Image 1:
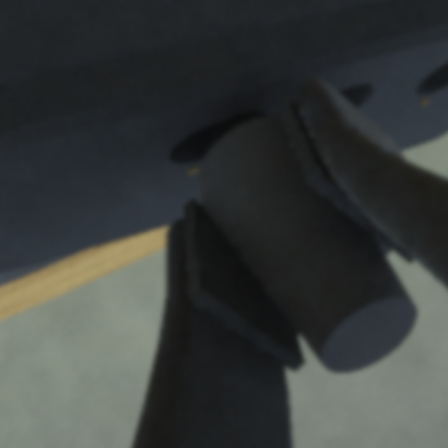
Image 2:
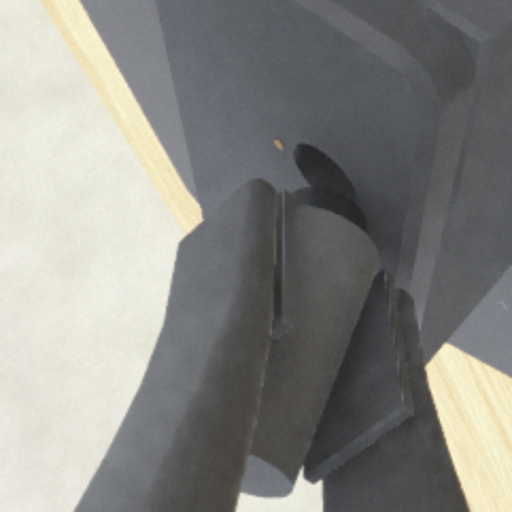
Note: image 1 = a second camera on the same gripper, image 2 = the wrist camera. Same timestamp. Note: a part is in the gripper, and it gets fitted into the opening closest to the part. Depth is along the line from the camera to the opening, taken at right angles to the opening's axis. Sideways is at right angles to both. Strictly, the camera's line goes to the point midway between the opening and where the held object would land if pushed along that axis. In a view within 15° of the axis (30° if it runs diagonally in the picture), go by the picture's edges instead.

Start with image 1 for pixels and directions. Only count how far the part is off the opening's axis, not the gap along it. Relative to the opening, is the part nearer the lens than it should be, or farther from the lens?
Nearer
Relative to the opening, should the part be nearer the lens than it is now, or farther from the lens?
Farther
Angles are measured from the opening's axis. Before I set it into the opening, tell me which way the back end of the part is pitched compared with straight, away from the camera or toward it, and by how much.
Toward the camera by 27.0°
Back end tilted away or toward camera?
toward
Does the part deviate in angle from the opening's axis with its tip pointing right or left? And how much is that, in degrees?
left, 5.4°
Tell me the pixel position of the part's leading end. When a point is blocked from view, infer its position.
(241, 144)
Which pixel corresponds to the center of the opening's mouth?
(208, 142)
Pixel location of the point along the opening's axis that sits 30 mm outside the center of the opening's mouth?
(289, 319)
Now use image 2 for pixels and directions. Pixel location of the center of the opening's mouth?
(325, 177)
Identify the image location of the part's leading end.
(325, 213)
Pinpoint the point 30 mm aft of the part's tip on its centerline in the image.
(266, 395)
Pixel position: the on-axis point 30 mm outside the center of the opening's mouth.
(179, 316)
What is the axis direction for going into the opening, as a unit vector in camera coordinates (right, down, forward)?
[0.68, -0.58, 0.44]
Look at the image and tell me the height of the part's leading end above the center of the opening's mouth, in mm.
3.0 mm
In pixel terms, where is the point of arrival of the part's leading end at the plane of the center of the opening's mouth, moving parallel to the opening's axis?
(338, 200)
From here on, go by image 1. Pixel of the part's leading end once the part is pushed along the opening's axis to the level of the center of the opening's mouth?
(233, 128)
